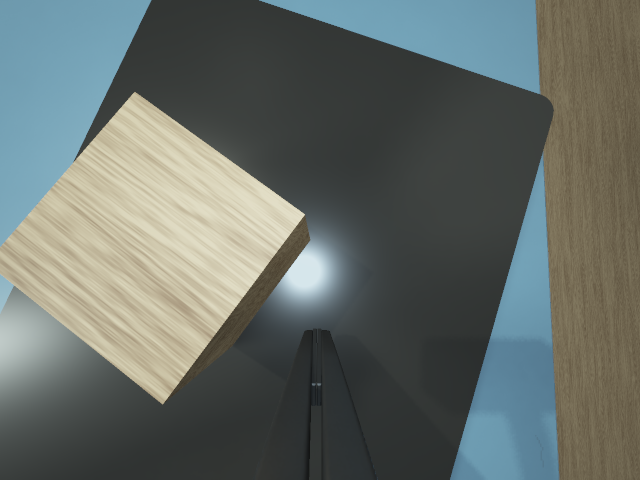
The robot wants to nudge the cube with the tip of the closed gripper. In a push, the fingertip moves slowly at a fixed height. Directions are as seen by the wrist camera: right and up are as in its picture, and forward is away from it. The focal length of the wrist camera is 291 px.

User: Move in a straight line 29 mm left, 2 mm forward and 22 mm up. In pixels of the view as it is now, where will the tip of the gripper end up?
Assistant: [245, 282]

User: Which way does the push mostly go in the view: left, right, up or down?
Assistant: left

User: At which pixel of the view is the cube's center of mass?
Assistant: [194, 248]

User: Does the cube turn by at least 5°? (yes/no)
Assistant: no

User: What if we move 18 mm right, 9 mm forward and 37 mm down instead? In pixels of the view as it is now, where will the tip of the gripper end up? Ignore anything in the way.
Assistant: [358, 417]
